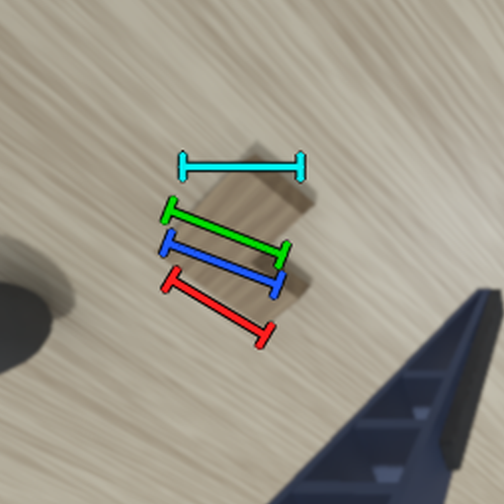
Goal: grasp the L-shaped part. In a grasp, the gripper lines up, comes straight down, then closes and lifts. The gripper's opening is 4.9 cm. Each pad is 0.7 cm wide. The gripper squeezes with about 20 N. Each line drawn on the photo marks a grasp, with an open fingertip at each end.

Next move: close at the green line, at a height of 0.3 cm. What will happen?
It's held firmly, and lifts cleanly.
